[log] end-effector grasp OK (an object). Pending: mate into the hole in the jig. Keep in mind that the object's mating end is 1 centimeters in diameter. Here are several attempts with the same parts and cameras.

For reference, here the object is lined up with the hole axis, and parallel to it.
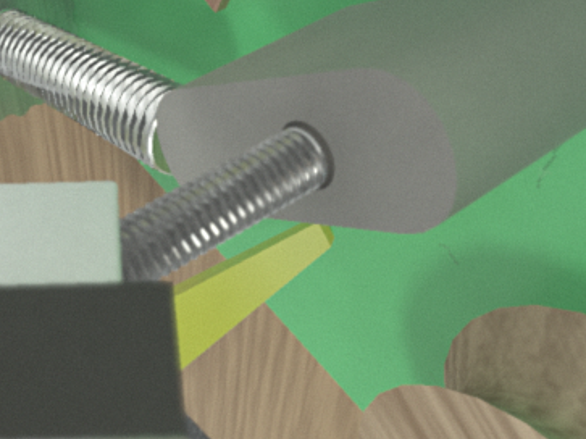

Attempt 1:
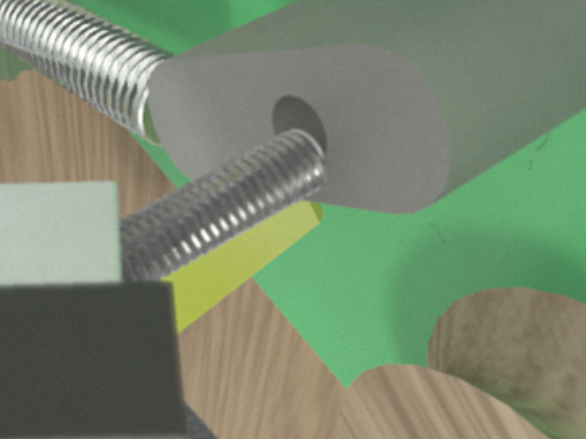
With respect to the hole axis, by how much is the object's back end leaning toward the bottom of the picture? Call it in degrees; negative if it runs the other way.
0
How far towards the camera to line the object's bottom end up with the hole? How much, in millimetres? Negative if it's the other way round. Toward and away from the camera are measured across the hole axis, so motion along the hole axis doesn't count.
+1
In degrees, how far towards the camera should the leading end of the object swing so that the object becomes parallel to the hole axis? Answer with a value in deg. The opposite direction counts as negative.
0
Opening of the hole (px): (298, 131)

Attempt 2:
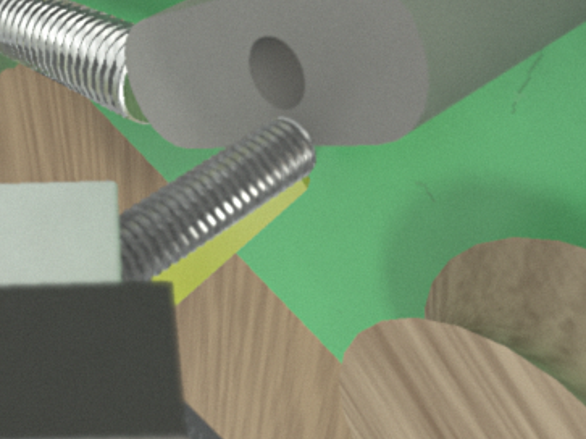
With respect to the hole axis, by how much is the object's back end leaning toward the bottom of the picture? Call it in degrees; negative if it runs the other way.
+2
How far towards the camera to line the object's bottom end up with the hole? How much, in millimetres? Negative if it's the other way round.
+4
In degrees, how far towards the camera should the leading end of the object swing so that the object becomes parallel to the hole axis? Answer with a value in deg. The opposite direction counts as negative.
+1
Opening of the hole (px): (276, 73)
